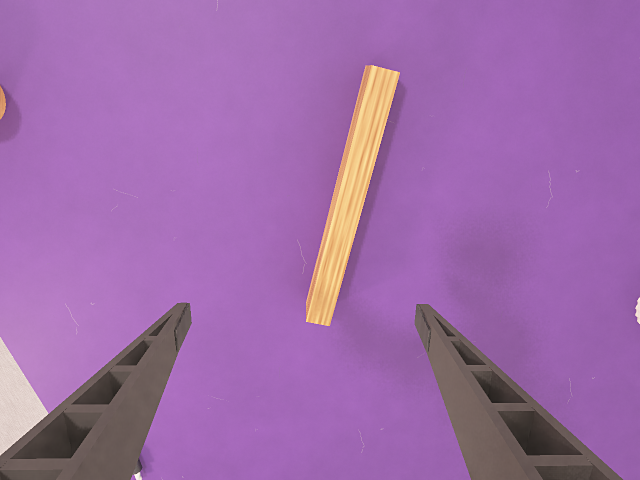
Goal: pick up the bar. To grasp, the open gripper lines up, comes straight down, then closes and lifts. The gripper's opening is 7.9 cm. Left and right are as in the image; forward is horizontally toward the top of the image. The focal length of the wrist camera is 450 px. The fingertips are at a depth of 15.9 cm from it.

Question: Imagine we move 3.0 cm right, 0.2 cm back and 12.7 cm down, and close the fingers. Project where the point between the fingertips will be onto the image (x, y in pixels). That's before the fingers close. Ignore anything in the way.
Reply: (353, 212)

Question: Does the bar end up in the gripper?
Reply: No
